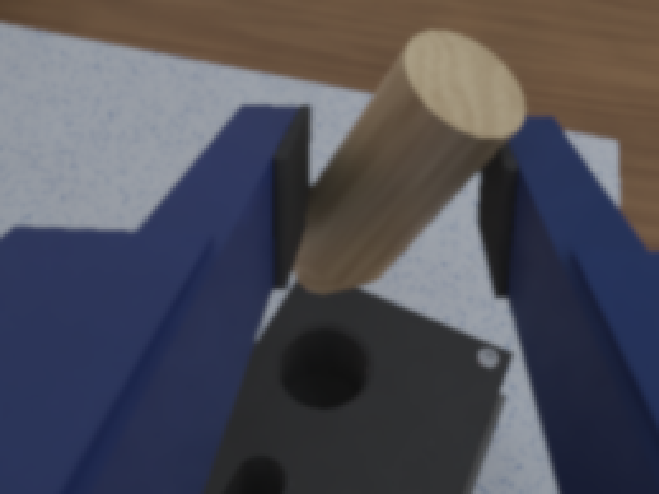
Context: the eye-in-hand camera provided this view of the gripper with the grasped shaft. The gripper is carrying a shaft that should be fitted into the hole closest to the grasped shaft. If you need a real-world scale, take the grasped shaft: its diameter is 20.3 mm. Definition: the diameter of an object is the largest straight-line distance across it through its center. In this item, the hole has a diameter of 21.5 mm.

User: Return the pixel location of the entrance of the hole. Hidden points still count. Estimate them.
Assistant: (324, 365)
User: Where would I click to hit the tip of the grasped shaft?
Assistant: (318, 268)
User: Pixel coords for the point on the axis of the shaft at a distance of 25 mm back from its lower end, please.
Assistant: (373, 198)
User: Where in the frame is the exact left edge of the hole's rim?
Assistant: (279, 362)
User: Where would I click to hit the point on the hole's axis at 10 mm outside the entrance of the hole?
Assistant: (325, 343)
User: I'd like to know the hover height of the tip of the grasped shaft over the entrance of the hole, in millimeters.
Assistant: 47
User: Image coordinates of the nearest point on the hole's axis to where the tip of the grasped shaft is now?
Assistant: (333, 246)
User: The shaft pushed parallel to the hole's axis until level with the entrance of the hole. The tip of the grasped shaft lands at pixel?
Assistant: (311, 385)
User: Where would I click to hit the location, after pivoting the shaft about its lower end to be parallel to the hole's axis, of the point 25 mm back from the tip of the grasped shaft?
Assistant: (323, 182)
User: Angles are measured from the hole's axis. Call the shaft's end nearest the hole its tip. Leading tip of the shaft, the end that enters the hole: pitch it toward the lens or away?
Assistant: Toward the lens
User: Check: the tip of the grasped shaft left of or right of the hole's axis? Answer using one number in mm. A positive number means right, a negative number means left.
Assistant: -3
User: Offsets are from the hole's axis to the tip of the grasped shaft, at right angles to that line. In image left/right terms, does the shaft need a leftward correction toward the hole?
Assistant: No
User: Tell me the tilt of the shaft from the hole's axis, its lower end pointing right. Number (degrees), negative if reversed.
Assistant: -21
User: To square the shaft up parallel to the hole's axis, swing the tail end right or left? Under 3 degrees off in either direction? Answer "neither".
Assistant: left
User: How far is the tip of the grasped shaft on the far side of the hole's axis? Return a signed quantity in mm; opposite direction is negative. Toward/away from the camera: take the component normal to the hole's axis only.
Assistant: -6
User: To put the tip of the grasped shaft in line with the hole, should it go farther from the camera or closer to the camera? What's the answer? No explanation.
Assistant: farther
